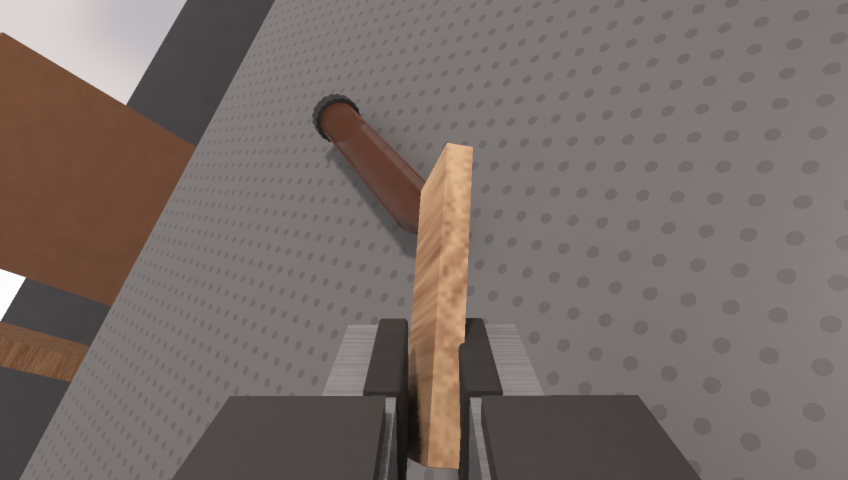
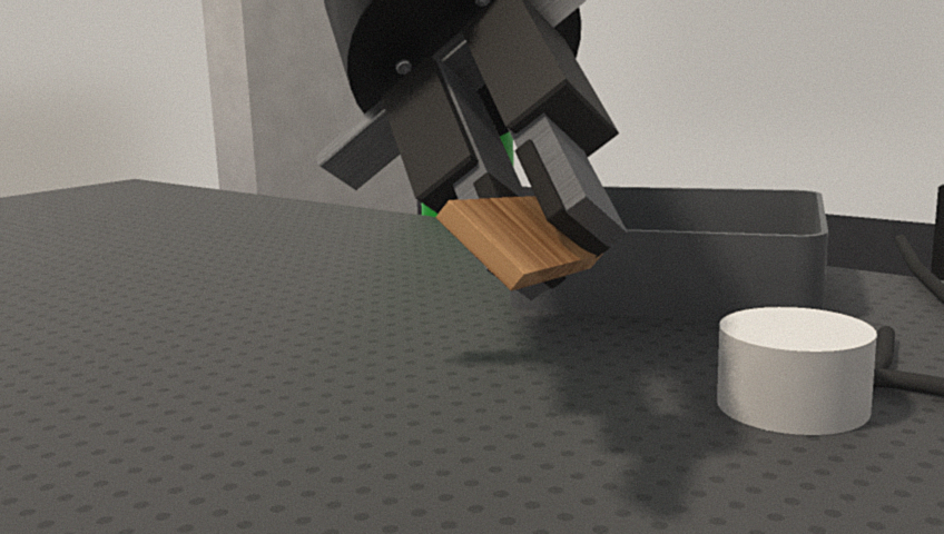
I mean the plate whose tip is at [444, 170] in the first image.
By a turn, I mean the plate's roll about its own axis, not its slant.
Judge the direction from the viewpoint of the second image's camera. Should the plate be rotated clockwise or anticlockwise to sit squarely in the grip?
Clockwise
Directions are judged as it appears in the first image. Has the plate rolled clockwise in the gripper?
Yes
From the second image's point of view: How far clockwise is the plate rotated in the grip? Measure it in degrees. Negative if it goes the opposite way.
-13
